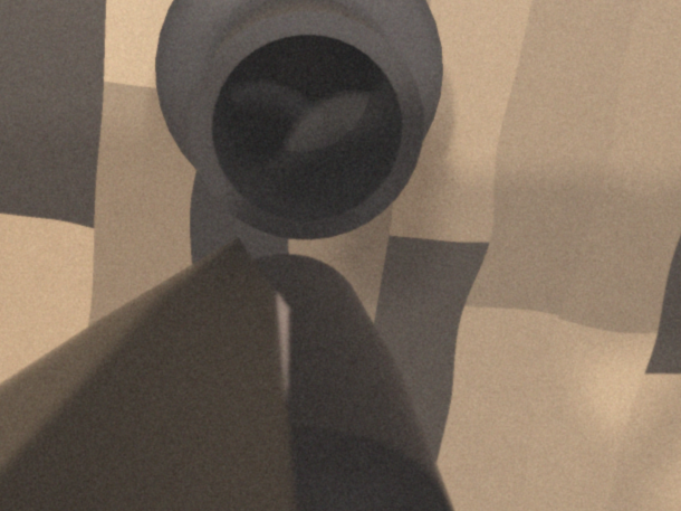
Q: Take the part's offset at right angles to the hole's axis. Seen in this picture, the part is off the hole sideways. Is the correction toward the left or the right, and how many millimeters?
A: Toward the right, 4.2 mm
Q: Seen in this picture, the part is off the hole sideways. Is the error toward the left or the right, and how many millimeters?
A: Toward the left, 4.2 mm
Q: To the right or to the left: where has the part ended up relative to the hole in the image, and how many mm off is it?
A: To the left, 4.2 mm
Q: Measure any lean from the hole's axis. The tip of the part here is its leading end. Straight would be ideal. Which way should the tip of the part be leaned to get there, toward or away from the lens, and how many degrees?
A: Away from the lens, 2.6°
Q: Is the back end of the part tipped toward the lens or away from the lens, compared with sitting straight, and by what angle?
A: Away from the lens, 2.6°
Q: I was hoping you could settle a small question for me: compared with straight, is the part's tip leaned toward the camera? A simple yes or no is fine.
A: Yes
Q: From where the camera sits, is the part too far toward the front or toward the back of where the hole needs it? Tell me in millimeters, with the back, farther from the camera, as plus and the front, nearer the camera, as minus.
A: +21.6 mm
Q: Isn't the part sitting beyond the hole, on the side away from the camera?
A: Yes
